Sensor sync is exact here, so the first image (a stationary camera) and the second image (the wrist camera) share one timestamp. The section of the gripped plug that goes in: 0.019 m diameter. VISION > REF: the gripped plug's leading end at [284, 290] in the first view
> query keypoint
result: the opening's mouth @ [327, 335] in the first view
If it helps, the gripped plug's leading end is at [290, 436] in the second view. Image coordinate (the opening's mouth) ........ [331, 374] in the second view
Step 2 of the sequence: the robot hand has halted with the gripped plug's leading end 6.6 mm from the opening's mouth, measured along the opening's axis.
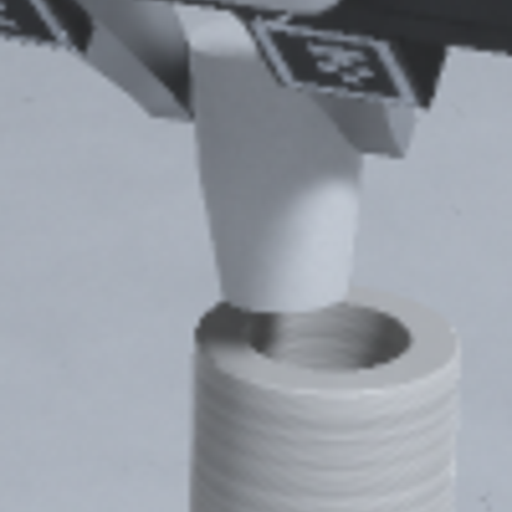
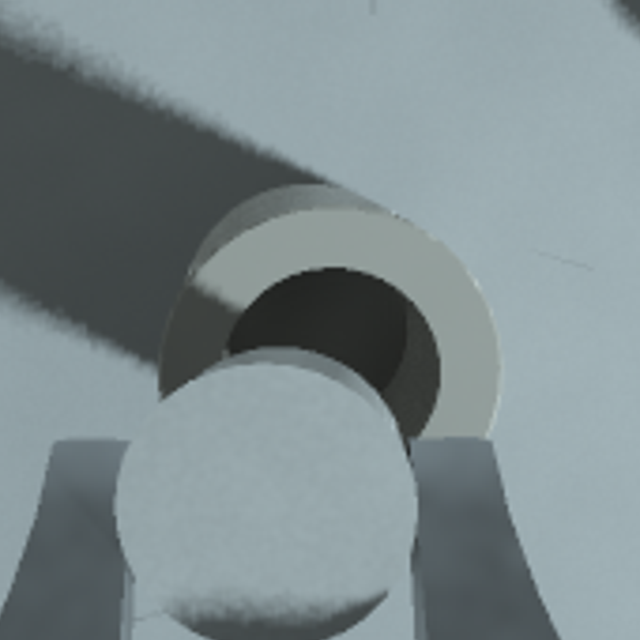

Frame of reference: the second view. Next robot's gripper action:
Tilt the gripped plug's tail end 5 degrees right, pivoting on its tip. Move the gripped plug 3.9 mm right and 4.4 mm up in the image. Then slide it straight in.
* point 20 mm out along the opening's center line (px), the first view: [333, 175]
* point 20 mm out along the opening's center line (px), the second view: [345, 413]
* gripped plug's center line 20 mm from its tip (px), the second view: [275, 480]
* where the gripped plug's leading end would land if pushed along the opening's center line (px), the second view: [288, 422]
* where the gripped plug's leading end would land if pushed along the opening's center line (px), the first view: [282, 343]
